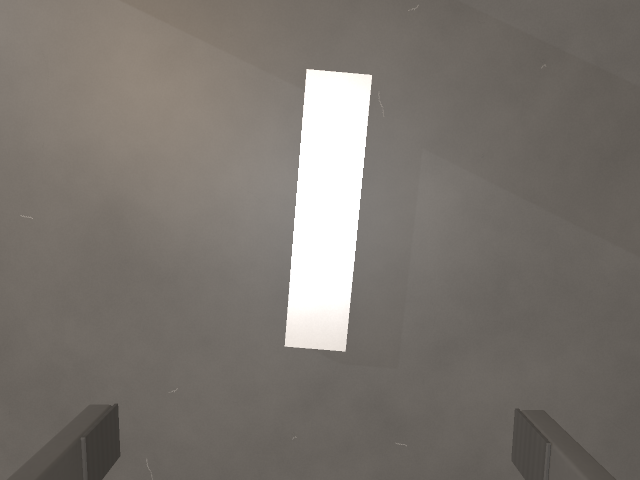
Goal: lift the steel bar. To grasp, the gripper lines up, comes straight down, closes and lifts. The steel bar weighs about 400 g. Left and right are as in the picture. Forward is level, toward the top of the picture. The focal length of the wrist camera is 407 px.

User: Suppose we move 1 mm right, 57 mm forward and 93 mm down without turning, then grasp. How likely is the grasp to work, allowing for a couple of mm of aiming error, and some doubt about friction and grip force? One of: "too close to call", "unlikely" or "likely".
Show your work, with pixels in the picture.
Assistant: Open fingertips: (210, 203) and (428, 206)
Their height above the table: 8 mm
Way in: clear.
The fingers overlap it by 6 mm from their tips.
Width at the pads: 29 mm
Once gripped, the pads press on it head-on.
Weight: about 400 g
Center of mass: (326, 214), 5 mm horizontally from the middle of where it's gripped
The pads can hold that.
Answer: likely

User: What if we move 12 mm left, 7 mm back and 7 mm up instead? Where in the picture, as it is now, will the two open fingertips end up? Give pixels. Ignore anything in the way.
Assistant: (58, 471) and (475, 476)

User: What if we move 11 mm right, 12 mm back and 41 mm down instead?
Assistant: (204, 395) and (486, 399)

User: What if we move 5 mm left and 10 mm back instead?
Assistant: (101, 466) and (490, 470)

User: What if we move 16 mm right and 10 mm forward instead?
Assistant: (177, 395) and (574, 399)
